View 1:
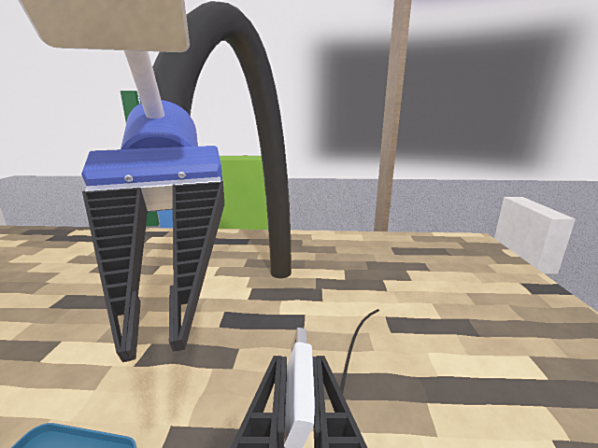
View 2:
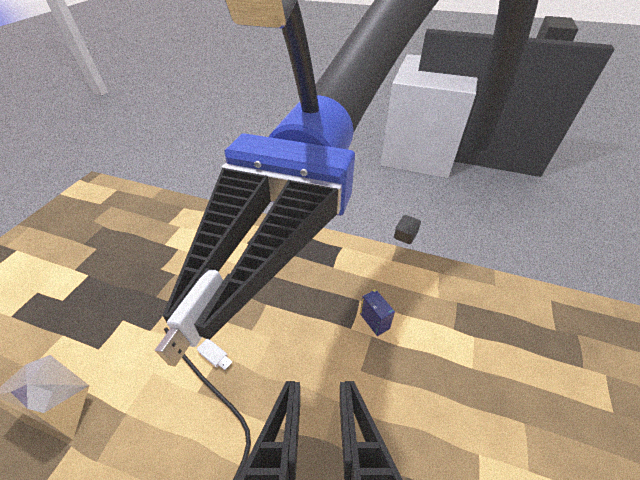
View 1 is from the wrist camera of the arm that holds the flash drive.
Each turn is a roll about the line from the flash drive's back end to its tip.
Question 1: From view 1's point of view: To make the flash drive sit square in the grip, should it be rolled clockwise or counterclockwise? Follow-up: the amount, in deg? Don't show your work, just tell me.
16 degrees counterclockwise
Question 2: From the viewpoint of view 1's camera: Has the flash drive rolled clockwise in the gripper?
Yes
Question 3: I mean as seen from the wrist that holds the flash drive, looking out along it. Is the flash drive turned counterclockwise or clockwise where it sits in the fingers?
Clockwise
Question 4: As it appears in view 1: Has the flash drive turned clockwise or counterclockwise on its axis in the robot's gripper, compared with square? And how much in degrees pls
16 degrees clockwise
